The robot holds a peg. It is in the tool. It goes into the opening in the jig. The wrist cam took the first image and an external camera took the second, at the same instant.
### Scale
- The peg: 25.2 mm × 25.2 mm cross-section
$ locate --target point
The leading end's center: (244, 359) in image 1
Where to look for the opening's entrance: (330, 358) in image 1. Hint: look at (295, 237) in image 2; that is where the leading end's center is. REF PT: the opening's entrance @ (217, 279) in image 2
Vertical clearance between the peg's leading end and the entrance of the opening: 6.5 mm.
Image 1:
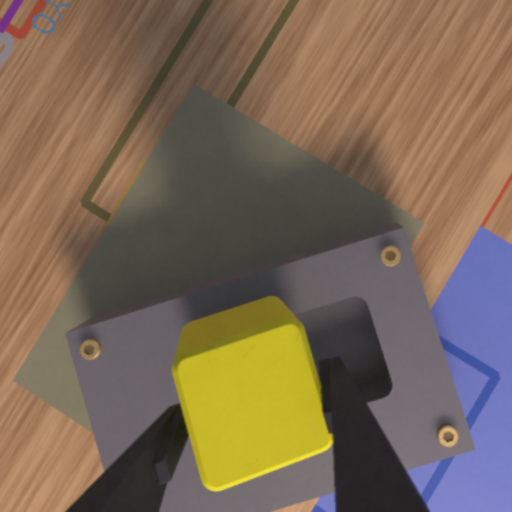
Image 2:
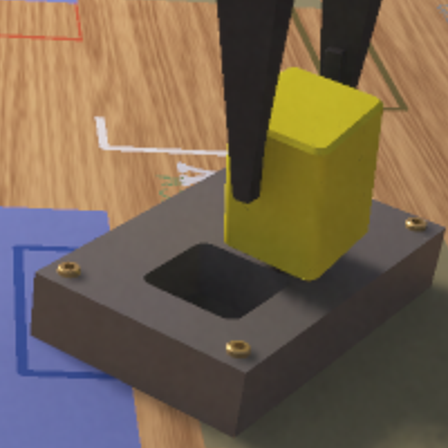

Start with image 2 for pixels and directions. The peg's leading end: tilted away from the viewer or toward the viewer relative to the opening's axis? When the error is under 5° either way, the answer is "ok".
Away

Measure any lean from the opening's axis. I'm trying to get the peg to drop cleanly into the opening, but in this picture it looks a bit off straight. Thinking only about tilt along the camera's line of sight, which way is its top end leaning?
Toward the camera

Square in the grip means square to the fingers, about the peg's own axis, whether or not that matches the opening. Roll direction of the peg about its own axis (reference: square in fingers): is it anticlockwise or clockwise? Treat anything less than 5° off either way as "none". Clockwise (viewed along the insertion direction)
none

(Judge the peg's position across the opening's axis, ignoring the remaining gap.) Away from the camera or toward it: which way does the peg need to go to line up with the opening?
toward

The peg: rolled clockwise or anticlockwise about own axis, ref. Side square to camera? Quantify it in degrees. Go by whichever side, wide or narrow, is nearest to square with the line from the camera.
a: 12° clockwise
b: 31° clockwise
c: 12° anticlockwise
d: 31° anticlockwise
b
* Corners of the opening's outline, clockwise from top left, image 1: (265, 323), (364, 293), (396, 394), (296, 424)
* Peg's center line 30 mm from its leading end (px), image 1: (252, 395)
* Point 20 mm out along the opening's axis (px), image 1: (330, 386)
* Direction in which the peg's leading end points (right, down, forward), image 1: [-0.15, 0.12, 0.98]
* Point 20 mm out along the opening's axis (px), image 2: (230, 200)
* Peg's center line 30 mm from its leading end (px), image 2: (304, 127)
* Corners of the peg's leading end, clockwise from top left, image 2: (224, 244), (282, 195), (366, 230), (310, 283)
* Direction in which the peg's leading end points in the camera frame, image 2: [0.06, 0.71, 0.70]
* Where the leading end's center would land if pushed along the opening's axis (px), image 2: (291, 262)
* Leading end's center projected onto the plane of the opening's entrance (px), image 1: (247, 352)
